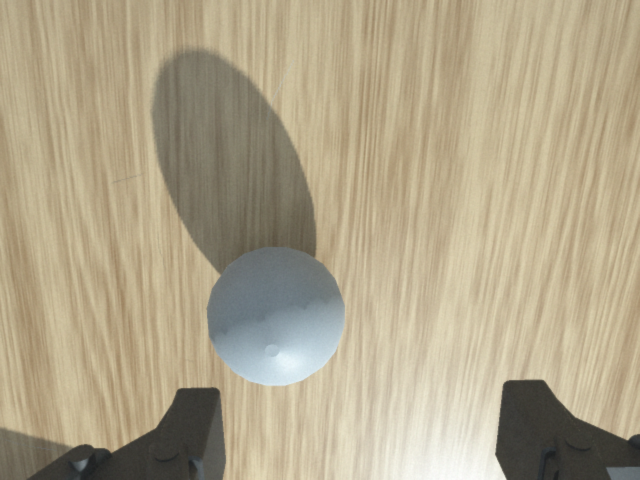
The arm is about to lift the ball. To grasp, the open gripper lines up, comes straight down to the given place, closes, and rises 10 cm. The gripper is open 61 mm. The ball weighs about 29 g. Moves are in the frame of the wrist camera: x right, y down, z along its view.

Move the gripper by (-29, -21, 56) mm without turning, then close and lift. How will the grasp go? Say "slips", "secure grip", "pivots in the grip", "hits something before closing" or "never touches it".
secure grip

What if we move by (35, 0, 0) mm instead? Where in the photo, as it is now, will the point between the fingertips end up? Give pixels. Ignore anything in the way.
(517, 422)

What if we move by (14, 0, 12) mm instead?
(413, 405)

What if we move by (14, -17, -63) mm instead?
(533, 461)

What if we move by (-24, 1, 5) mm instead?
(255, 420)

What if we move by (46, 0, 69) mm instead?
(478, 357)
